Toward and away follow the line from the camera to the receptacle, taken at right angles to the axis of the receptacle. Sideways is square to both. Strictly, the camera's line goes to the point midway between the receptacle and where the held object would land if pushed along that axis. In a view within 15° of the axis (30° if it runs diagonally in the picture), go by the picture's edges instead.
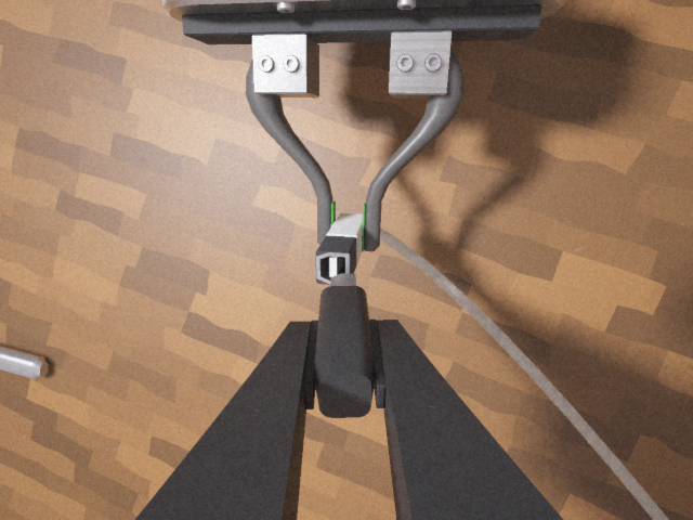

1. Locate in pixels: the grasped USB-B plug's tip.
(343, 285)
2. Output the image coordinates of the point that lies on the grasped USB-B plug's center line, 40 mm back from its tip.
(344, 374)
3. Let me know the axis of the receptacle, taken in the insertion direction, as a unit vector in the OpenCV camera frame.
[0.18, -0.41, 0.89]
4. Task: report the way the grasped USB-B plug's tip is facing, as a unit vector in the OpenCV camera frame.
[-0.01, -0.41, 0.91]
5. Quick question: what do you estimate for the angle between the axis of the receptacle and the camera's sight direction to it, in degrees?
28.7°
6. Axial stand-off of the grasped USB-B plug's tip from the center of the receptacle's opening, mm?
3 mm
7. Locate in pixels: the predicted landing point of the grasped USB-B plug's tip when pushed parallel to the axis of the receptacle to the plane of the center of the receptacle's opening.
(345, 280)
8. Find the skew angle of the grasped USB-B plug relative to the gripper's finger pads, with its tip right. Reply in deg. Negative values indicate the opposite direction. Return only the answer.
0.0
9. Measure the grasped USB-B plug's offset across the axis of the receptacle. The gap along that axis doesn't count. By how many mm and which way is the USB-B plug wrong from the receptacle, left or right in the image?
5 mm right
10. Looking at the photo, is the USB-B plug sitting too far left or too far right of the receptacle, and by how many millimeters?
Too far right, 5 mm
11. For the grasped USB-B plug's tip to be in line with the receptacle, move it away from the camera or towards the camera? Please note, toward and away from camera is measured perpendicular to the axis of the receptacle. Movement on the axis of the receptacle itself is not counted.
Towards
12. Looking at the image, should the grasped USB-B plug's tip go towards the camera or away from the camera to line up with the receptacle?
Towards
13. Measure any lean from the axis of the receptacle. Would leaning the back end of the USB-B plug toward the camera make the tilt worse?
Yes
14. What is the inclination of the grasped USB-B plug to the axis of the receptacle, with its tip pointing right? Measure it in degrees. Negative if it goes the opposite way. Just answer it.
-10.3
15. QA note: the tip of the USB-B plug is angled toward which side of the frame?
Left
